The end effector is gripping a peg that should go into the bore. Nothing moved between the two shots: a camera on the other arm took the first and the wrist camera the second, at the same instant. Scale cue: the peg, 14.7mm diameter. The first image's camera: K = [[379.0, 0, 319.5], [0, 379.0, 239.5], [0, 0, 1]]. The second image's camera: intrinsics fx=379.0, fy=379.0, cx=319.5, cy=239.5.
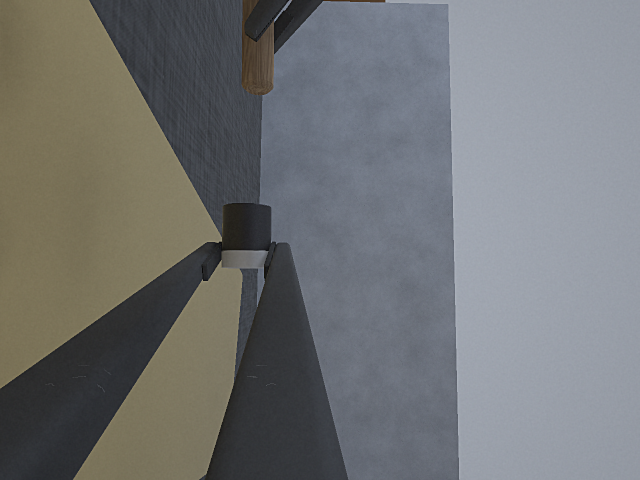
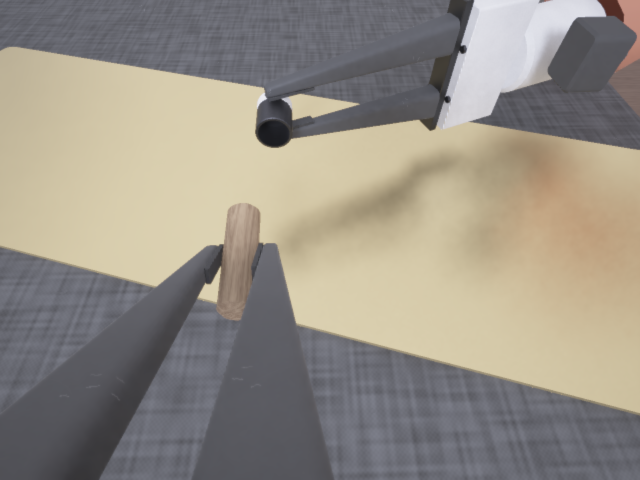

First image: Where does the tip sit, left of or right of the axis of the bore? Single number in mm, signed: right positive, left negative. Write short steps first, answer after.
Tip at (257,90), bore at (247,206)
Gap along the axis ≈ 56.6 mm
Pushed straight in, it lands at (255,210)
Its miss has a component of 8.2 px right
Scale that way ≈ 2.32 px/mm
Offset = 8.2 / 2.32 = 3.5 mm
Final answer: 3.5

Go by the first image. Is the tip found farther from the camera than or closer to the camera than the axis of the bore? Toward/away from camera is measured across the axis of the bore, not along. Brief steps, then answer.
The first image: tip at (257,90), bore at (247,206)
The second image: tip at (244,210), bore at (273,133)
Let g be the gap along the axis, d the offset away from the first image's camera, and s the offset to the right in the first image
s ≈ 3.5 mm
In the first image it looks 54.1 mm out along the axis: 0.99 g - 0.15 d = 54.1
In the second image it looks -12.0 mm across the axis (right is positive): -0.96 d - 0.27 s = -12.0
Solving: g = 56.4 mm, d = 11.5 mm
Final answer: farther

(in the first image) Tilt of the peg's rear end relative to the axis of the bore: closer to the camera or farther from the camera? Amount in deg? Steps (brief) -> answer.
Tip at (257,90)
20 mm back along its center line: (258,48)
If it were straight, that would be at (258,48)
The difference has a component of 0.1 px closer to the camera
At about 1.21 px/mm, that's 0.1 / 1.21 = 0.1 mm
Its rear end leans asin(0.1 / 20) = 0° that way
Final answer: 0°
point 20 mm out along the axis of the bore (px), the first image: (248,160)
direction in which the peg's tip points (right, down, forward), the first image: [0.00, 1.00, -0.07]
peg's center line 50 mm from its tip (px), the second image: (236,311)
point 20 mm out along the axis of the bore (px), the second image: (273,158)
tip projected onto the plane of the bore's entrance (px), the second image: (251,131)

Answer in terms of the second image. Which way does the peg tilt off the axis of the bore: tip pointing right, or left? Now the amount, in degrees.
0°

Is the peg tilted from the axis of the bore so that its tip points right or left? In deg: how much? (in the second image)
0°
